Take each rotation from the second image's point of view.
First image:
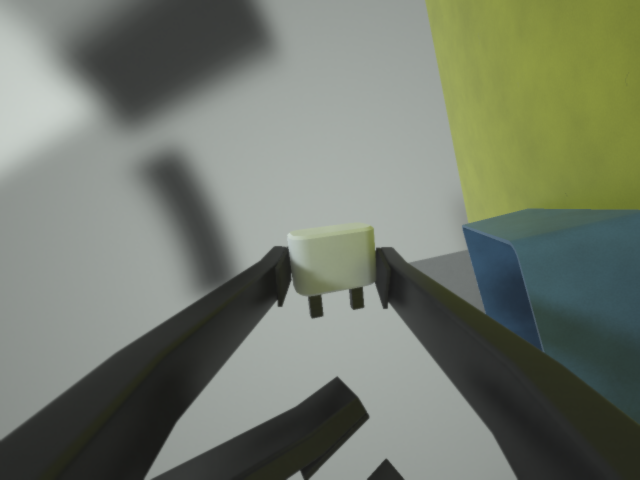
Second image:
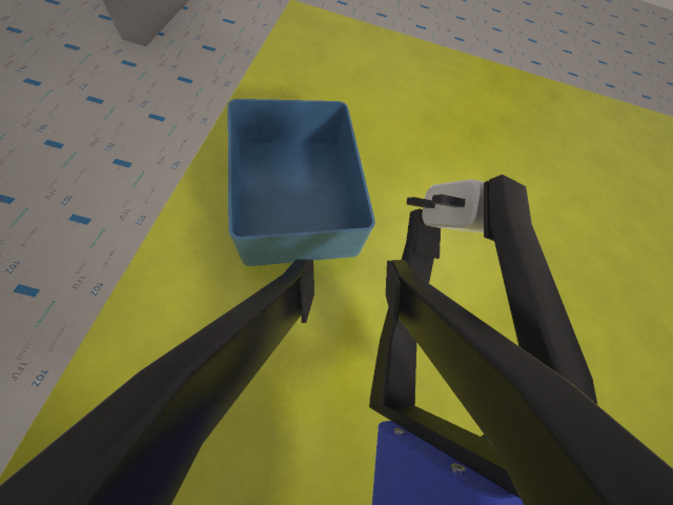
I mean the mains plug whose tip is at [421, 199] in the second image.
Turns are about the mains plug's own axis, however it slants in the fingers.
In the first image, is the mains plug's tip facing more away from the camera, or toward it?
Away

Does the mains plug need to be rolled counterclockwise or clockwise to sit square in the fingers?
Counterclockwise

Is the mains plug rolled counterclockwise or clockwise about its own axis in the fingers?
Clockwise
